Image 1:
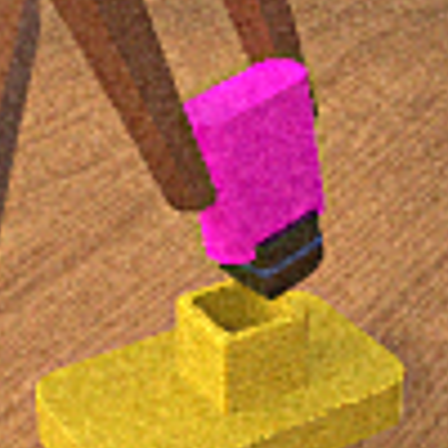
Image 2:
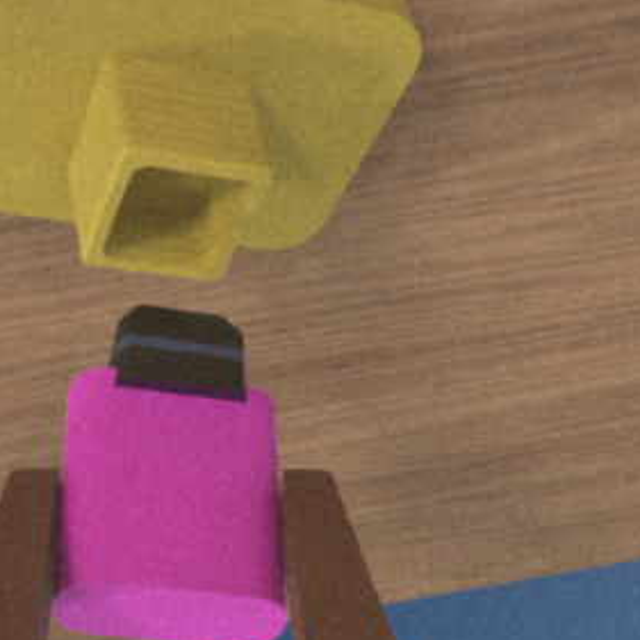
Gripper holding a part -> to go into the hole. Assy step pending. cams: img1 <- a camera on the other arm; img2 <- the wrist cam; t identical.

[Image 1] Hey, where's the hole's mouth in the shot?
(241, 304)
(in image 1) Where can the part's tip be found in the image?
(274, 274)
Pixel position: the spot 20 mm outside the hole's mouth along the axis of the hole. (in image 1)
(242, 221)
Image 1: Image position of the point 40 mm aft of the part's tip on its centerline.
(245, 102)
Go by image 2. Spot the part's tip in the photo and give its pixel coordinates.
(171, 343)
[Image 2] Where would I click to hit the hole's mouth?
(175, 221)
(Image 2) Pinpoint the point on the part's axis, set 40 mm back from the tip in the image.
(170, 596)
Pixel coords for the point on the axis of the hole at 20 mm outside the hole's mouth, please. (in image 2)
(199, 336)
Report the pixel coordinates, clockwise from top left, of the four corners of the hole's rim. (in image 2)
(135, 163), (256, 183), (211, 271), (98, 257)
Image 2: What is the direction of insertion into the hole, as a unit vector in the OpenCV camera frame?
[-0.14, -0.86, 0.49]
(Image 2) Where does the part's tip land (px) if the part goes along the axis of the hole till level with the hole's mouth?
(159, 275)
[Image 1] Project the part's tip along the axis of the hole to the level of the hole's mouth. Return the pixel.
(273, 326)
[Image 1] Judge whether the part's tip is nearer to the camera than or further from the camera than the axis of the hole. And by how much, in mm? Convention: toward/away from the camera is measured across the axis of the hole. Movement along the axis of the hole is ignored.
nearer, 8 mm
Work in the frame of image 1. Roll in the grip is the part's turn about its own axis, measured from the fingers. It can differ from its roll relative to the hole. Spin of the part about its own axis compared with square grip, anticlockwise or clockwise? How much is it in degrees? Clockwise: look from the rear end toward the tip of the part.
clockwise, 10.7°
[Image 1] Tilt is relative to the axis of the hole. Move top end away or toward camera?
away
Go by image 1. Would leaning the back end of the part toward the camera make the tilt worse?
Yes
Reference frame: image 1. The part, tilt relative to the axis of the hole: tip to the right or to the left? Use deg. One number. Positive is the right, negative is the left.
8.4
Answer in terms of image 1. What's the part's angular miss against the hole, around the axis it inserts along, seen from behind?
8.0 degrees counterclockwise
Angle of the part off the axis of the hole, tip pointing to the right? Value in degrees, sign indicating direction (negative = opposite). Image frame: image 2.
8.2
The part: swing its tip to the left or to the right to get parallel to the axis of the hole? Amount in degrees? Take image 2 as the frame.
left, 8.2°
